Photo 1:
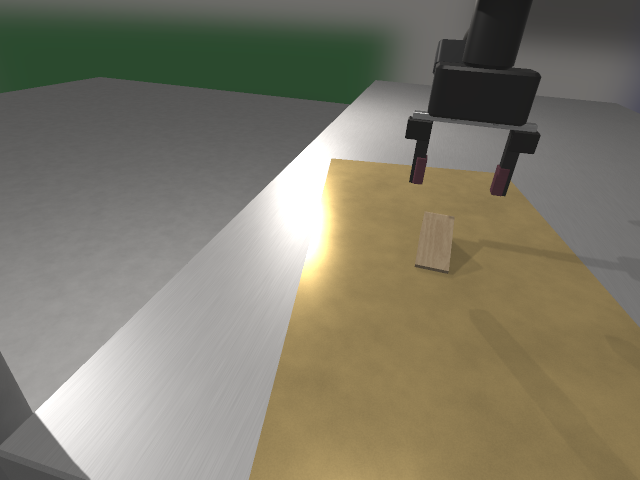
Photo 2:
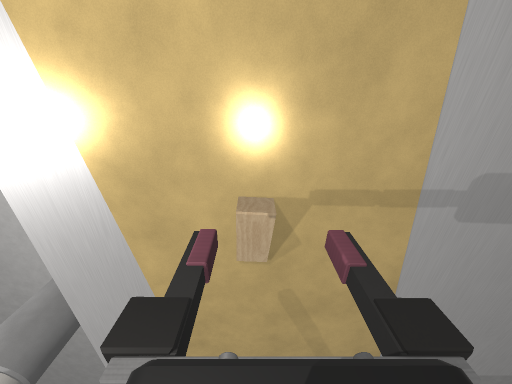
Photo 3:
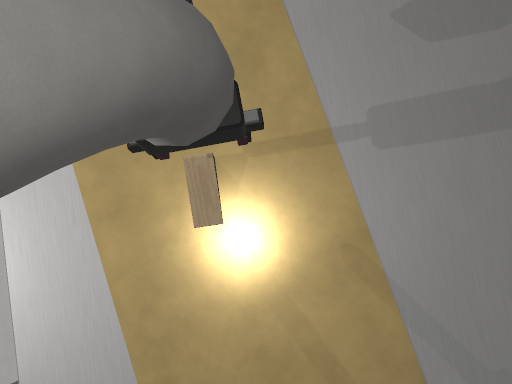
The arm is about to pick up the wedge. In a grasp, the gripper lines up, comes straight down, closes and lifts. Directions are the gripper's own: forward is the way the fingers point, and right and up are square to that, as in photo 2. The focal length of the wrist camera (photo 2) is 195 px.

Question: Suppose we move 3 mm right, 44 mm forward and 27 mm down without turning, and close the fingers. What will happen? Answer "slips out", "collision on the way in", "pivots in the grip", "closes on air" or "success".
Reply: success

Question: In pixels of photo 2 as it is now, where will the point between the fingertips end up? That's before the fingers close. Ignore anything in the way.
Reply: (269, 230)
